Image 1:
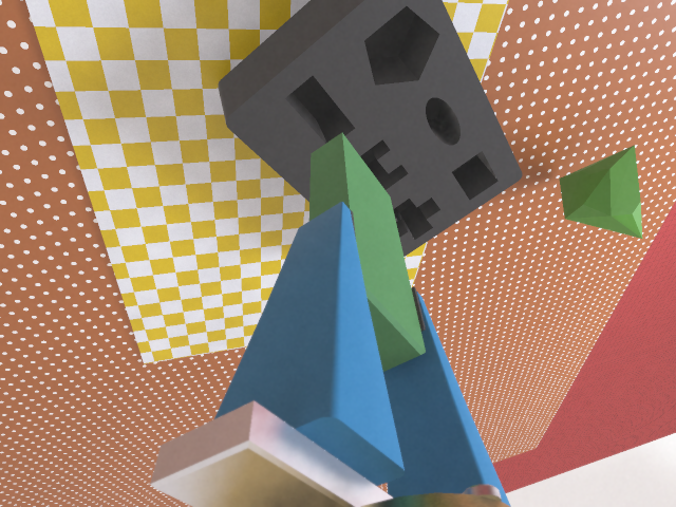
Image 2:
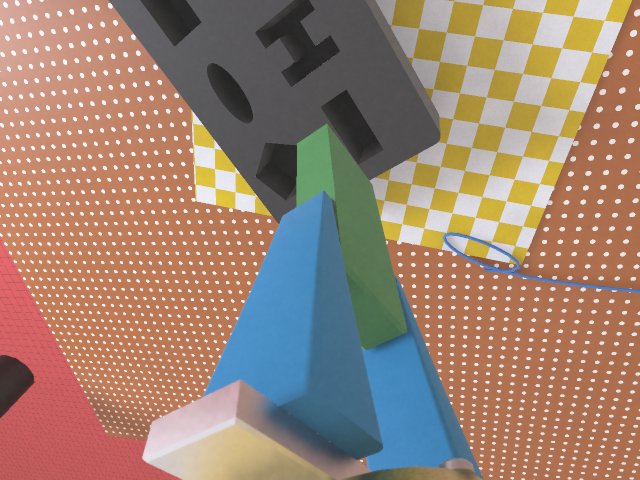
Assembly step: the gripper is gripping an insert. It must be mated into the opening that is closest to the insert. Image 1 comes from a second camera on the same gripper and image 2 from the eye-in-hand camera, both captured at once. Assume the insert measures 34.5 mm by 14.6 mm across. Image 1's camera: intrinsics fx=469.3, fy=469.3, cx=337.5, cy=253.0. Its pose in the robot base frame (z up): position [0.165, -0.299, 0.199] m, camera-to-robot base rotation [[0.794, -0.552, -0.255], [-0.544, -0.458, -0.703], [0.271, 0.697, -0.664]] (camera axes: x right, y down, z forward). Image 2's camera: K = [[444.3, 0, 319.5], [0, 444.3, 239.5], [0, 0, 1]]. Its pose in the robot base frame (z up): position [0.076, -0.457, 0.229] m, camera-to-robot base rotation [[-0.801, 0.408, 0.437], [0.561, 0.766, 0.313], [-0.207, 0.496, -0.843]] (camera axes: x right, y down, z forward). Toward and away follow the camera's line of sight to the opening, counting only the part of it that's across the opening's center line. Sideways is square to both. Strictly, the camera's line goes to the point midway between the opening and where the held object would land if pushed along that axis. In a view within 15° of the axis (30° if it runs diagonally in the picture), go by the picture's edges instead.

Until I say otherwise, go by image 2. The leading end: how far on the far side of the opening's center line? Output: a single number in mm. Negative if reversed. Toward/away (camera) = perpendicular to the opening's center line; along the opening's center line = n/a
0
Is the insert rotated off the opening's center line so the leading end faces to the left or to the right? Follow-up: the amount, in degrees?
16 degrees left
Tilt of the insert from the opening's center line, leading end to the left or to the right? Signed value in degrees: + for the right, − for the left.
-16
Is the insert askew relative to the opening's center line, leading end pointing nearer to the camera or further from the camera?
Nearer
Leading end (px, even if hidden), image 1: (351, 174)
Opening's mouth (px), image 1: (321, 114)
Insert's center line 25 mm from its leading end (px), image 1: (355, 208)
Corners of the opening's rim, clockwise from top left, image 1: (284, 98), (312, 75), (355, 128), (329, 147)
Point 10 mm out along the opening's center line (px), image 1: (327, 125)
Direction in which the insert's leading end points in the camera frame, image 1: [-0.03, -0.62, 0.78]
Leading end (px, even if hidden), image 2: (335, 163)
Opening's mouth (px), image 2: (352, 128)
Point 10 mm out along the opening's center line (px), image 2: (349, 134)
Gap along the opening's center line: 49 mm
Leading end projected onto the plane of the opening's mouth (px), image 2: (352, 129)
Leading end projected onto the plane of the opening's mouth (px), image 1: (321, 113)
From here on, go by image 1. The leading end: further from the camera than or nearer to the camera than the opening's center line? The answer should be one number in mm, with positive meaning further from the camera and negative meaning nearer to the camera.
-1
